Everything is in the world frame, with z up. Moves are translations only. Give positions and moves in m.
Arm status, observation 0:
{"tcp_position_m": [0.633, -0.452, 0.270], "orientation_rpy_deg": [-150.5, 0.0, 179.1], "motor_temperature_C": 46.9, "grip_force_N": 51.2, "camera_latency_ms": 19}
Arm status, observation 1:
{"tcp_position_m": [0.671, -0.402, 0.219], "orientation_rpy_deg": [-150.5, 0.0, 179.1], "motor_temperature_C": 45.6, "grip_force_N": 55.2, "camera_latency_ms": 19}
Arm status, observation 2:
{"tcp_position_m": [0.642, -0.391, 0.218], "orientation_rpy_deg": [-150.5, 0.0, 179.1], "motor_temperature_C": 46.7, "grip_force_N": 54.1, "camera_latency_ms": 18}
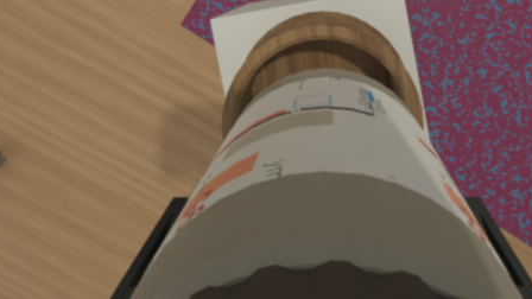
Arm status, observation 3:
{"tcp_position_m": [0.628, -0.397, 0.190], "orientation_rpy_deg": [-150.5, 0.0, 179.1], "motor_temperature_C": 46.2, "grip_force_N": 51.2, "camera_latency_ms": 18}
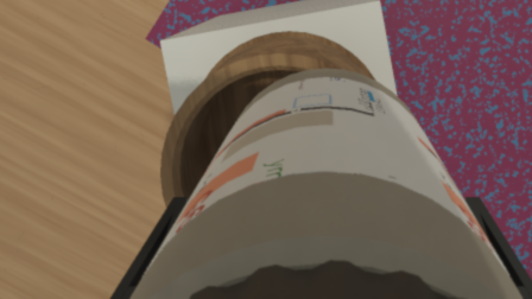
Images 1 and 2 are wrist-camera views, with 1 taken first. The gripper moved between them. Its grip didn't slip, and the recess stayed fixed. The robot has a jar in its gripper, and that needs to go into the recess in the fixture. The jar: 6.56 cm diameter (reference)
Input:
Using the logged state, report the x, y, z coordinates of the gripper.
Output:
[0.628, -0.397, 0.190]
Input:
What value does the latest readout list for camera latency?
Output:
18 ms
